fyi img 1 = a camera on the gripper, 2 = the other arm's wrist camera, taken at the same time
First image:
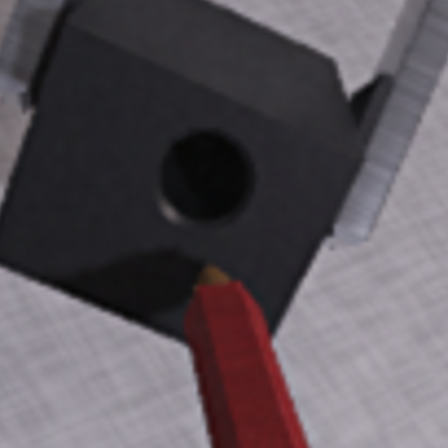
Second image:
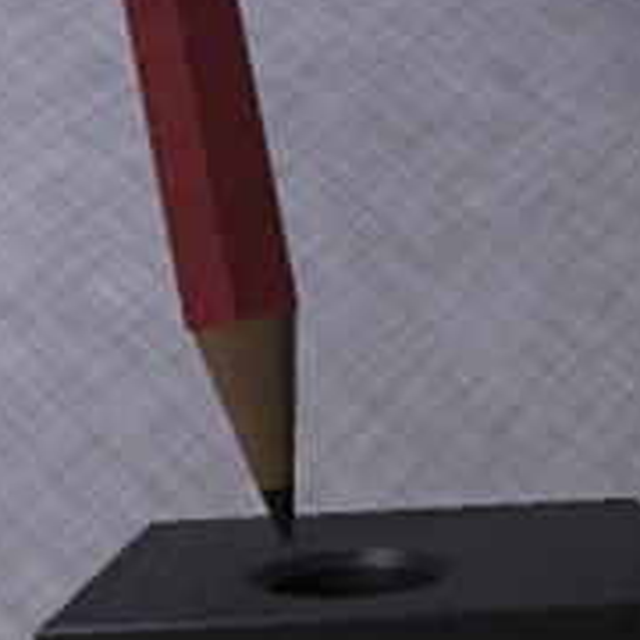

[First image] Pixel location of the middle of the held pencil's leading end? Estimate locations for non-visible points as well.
(207, 265)
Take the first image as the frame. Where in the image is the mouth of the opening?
(203, 180)
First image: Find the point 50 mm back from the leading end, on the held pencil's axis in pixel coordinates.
(252, 421)
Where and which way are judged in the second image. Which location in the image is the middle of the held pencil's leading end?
(287, 540)
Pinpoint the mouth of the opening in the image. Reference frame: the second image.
(353, 571)
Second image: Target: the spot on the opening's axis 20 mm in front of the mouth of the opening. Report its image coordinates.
(338, 302)
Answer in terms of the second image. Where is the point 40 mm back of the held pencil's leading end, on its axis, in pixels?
(198, 82)
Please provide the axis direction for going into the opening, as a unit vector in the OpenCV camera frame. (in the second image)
[0.06, 0.99, -0.10]
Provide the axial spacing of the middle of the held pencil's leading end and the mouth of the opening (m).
0.0002 m
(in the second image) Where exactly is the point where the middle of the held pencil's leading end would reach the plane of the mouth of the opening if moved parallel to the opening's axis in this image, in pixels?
(287, 543)
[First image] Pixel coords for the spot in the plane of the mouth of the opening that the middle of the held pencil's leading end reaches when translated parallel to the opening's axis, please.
(207, 264)
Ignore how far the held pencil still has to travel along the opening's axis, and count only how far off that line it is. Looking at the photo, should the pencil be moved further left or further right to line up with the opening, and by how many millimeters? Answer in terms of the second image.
Further right, 5.1 mm
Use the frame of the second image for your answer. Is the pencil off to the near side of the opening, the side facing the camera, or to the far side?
far
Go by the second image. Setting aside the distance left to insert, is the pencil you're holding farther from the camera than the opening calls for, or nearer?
Farther
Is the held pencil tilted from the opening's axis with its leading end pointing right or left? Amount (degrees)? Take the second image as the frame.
right, 8°
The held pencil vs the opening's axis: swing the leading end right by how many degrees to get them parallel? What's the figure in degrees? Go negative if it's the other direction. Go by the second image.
-8
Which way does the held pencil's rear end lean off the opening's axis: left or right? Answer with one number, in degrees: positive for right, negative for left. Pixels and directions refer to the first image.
8
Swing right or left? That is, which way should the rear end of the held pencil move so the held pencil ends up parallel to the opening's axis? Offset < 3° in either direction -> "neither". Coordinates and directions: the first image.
left
